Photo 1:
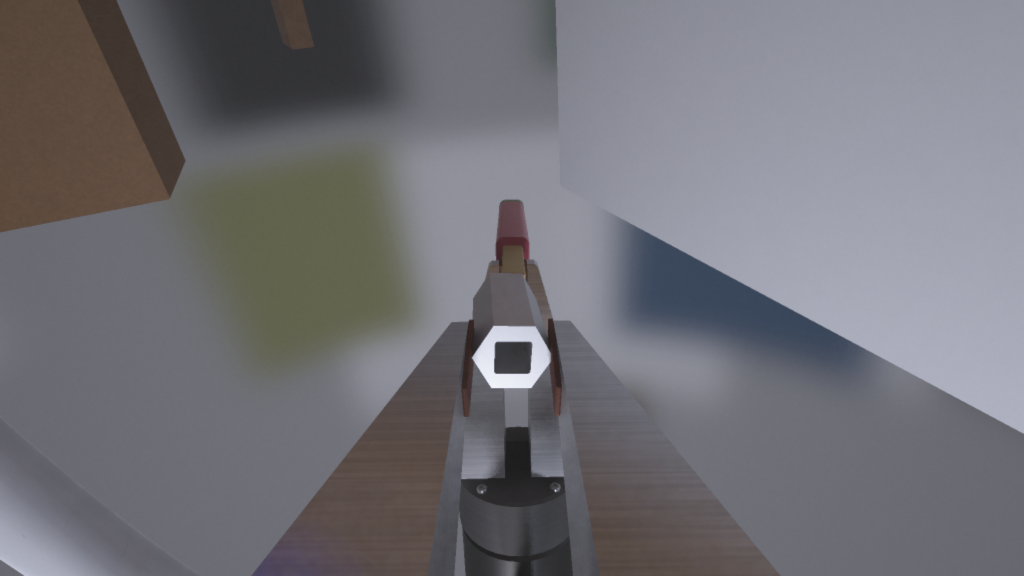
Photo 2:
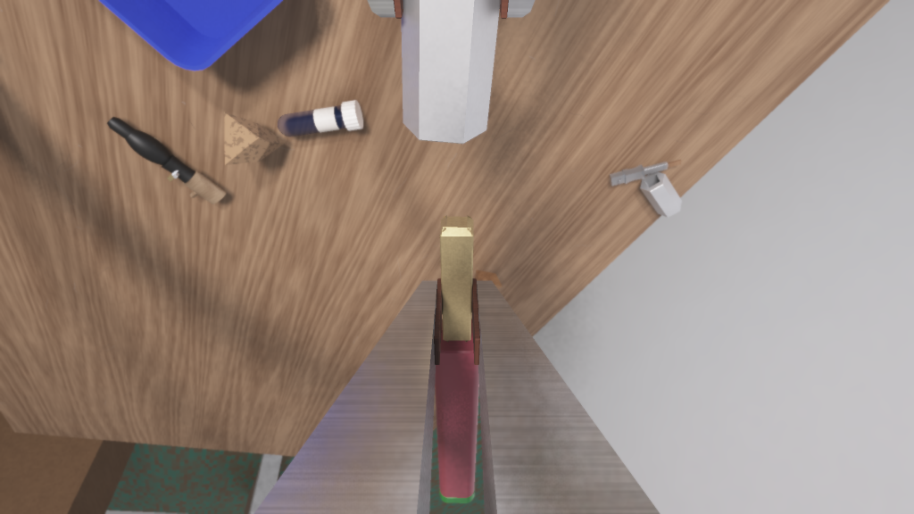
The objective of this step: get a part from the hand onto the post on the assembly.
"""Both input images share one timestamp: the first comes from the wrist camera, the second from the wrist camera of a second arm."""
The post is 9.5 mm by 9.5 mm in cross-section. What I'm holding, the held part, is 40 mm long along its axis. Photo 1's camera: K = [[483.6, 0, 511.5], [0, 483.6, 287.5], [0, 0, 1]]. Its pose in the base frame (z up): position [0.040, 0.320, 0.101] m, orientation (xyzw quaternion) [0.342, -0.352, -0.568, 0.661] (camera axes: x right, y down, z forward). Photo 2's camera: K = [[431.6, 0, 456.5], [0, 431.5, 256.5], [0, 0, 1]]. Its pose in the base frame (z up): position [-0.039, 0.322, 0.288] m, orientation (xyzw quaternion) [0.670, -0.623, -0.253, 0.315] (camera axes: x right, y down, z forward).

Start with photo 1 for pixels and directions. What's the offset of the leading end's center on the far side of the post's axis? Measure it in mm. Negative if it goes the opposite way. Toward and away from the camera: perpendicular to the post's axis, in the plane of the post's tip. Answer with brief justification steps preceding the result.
Photo 1: leading end at (504,298), post at (513,285)
Photo 2: leading end at (444,127), post at (456,221)
Let g be the gap along the axis, d the offset away from photo 1's camera, and s the offset to the right in photo 1
s ≈ -3.2 mm
In photo 1 it looks 4.4 mm out along the axis: 0.34 g + 0.94 d + 0.02 s = 4.4
In photo 2 it looks 24.2 mm out along the axis: 0.85 g - 0.52 d - 0.01 s = 24.2
Solving: g = 25.7 mm, d = -4.5 mm
=> -4.5

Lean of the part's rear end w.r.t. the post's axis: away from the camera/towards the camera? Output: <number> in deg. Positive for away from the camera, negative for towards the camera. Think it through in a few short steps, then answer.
If it were straight, the part would be seen about 21° from end-on
It's seen about 24° from end-on
Its rear end leans 24 - 21 = 3° away from the camera, so its leading end points towards the camera
=> 3

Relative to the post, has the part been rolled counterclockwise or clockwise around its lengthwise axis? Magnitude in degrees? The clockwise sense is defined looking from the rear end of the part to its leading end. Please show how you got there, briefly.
Across its leading end, its midline runs from (474,298) to (534,299)
Matched to the post, that would run from (474,299) to (534,297)
So it's rolled about 3° clockwise
=> clockwise, 3°
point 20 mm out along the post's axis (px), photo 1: (514,304)
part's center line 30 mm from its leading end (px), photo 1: (510,340)
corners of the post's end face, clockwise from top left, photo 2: (443,214), (470,214), (470,229), (442,229)
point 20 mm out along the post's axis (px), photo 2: (456,155)
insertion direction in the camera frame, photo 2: [0.00, 0.81, 0.59]
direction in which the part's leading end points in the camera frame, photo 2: [-0.06, 0.78, 0.62]
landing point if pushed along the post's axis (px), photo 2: (446,213)
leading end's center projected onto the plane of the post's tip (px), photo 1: (505,274)

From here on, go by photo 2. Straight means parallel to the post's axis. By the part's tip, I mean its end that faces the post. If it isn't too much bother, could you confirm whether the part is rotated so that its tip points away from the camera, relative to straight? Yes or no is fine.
Yes

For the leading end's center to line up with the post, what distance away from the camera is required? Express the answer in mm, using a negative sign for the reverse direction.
-4.5

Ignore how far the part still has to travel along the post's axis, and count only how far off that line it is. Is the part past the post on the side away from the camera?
Yes
